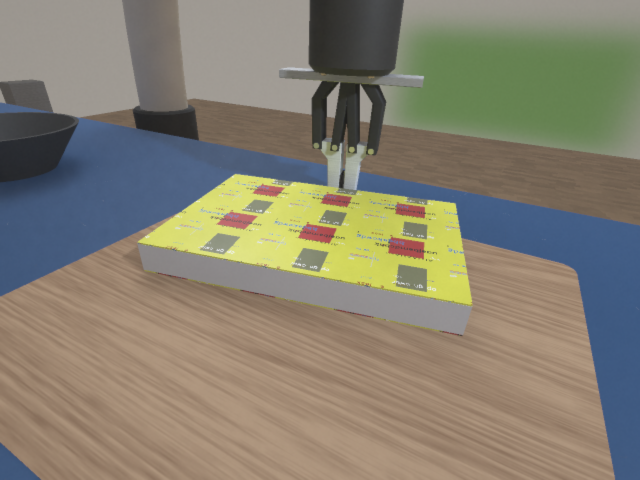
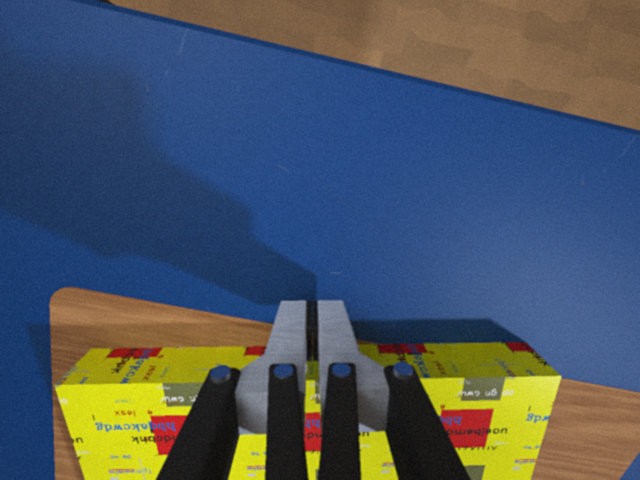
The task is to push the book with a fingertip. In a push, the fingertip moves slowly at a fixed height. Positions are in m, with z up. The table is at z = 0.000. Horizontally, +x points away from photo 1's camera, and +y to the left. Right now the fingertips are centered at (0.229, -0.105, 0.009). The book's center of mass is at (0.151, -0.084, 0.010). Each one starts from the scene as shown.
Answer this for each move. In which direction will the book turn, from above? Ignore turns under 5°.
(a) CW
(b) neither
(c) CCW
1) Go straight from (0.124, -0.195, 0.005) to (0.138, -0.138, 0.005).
b
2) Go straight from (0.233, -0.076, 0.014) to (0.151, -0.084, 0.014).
b
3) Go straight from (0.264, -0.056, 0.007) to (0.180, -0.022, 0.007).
c
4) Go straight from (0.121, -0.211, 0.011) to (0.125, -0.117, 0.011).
a
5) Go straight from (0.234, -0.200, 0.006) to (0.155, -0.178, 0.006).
a
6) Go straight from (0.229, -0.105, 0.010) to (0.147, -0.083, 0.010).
b
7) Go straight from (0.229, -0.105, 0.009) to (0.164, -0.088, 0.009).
b
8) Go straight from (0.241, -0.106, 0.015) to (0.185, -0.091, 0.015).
b
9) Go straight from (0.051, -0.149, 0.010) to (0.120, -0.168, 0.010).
c
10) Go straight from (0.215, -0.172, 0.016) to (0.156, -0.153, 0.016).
a
